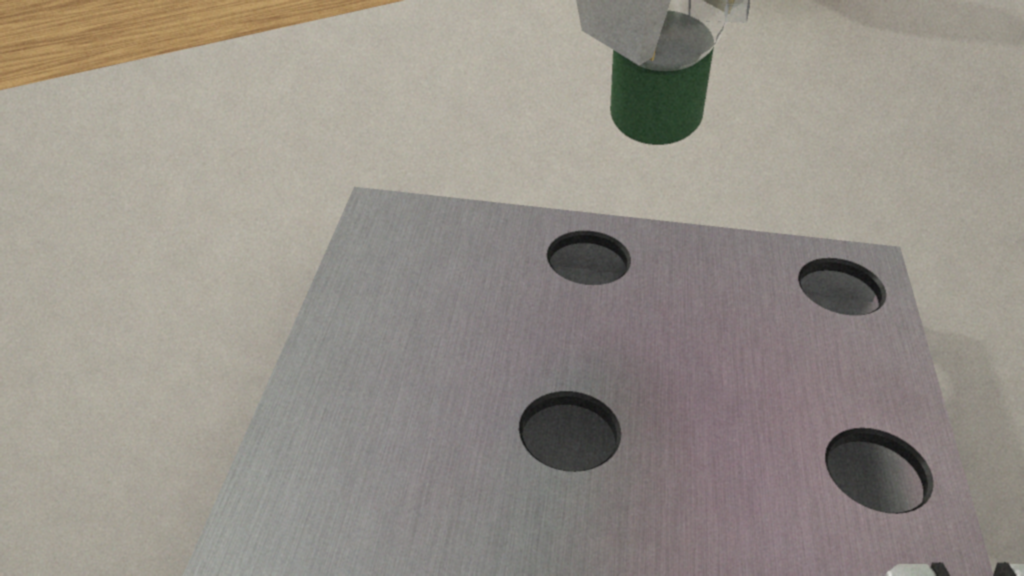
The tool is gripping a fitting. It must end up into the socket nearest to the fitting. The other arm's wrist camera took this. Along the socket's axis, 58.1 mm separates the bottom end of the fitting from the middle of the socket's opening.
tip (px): (656, 113)
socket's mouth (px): (588, 256)
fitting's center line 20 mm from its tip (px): (662, 52)
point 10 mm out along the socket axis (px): (591, 231)
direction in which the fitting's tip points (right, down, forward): [0.05, 0.59, 0.81]
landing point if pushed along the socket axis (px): (628, 280)
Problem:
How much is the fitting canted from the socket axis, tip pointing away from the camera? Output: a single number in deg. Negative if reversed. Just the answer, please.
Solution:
12
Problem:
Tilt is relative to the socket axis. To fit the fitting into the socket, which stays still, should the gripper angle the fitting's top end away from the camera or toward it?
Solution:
Angle the top end 12 degrees away from the camera.
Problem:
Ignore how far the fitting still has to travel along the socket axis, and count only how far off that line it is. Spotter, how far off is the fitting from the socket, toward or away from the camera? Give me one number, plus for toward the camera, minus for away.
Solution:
+8.3 mm
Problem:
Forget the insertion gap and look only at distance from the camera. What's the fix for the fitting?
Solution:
Move it away from the camera.
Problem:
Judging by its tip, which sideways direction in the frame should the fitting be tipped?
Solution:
Left
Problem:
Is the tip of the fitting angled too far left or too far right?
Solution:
Too far right
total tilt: 13°
